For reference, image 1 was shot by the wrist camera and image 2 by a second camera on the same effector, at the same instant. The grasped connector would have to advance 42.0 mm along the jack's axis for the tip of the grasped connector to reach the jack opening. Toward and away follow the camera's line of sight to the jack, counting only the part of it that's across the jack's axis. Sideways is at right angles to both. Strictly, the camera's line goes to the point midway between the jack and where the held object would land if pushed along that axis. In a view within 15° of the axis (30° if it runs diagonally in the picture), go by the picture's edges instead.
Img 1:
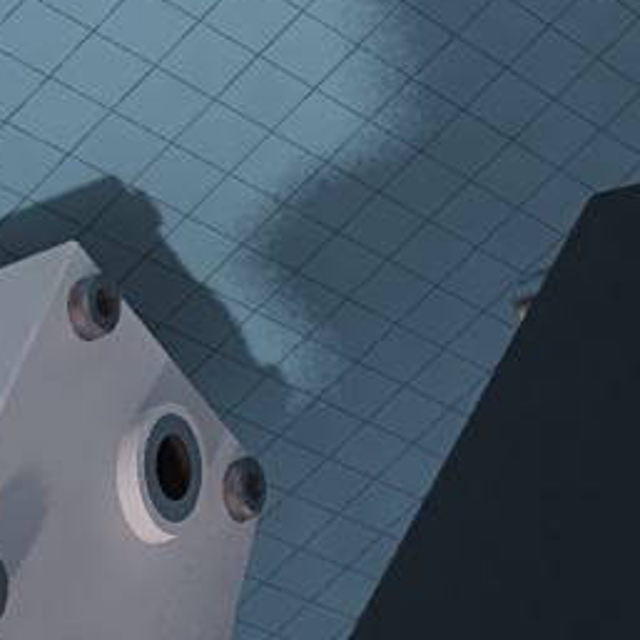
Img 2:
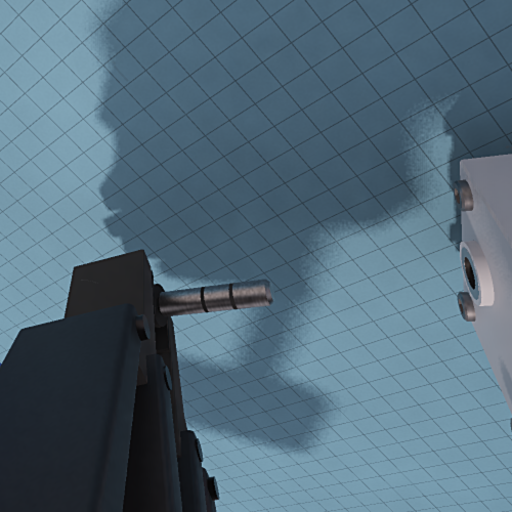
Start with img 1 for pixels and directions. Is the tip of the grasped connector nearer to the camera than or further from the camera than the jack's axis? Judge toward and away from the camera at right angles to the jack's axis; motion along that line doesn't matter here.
nearer
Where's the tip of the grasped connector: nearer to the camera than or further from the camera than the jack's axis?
nearer
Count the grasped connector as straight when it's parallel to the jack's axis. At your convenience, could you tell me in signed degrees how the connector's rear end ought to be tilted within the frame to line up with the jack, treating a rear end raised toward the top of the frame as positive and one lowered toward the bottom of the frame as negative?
-5°
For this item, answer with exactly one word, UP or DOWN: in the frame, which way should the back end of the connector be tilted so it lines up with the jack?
DOWN
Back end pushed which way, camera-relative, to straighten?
Away from the camera.
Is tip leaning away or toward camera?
away
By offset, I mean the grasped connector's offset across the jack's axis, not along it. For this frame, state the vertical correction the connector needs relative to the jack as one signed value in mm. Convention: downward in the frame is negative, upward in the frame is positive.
-1.0 mm
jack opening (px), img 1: [173, 467]
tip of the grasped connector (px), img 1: [522, 313]
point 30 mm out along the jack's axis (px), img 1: [429, 361]
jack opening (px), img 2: [470, 273]
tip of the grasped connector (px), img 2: [272, 291]
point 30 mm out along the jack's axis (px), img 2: [322, 280]
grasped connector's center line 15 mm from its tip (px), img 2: [213, 298]
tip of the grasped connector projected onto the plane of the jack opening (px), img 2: [471, 283]
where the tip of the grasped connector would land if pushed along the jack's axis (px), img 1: [161, 461]
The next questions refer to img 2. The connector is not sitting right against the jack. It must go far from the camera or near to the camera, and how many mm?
Near to the camera, by 1.0 mm.
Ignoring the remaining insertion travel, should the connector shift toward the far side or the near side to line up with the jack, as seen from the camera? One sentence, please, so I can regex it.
It should shift toward the near side.
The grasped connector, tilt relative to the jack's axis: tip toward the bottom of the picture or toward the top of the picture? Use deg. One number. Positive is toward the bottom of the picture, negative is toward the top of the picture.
-4
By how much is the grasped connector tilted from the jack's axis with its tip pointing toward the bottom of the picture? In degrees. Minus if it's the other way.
-4
